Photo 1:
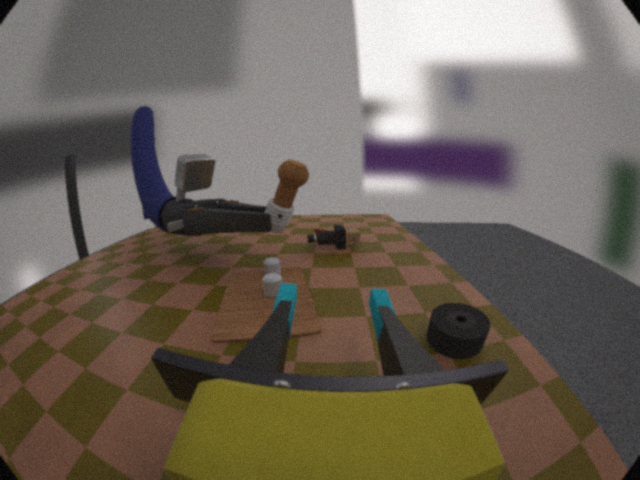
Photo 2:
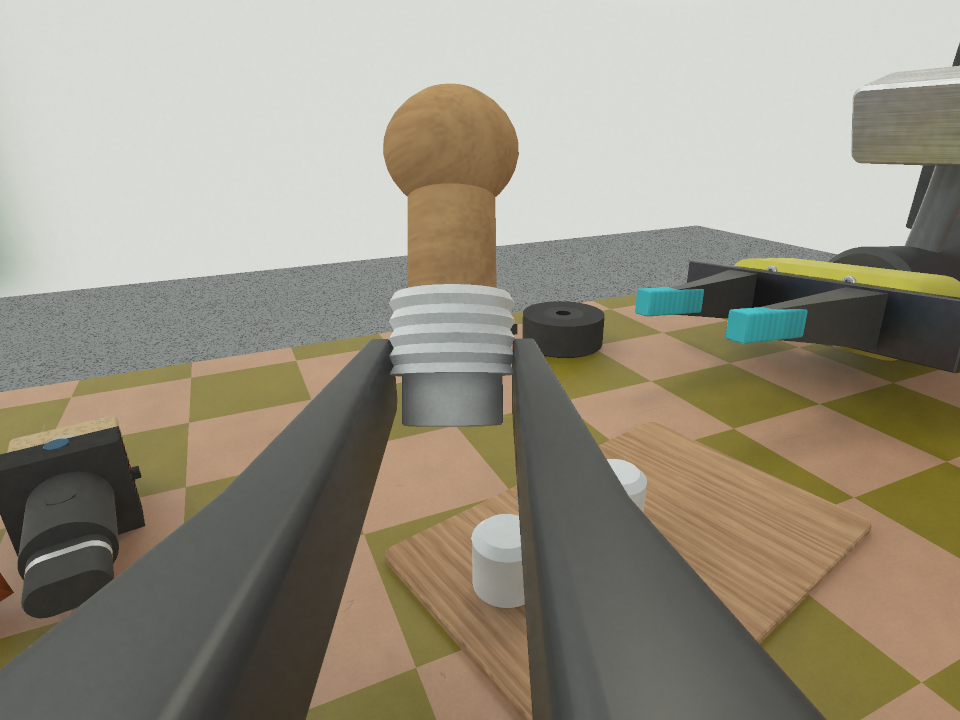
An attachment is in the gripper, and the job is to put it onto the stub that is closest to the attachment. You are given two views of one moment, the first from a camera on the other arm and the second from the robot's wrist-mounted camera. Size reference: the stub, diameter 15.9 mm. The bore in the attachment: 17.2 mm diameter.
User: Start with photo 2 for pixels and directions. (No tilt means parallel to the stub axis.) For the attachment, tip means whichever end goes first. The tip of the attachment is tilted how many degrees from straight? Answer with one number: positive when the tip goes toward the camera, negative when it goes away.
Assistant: +27°
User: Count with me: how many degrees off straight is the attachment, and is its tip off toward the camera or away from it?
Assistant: 27 degrees, toward the camera.
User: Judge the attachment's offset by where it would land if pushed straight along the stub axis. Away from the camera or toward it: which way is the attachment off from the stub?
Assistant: toward
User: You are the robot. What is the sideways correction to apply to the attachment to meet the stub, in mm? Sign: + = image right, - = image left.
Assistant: +11.2 mm
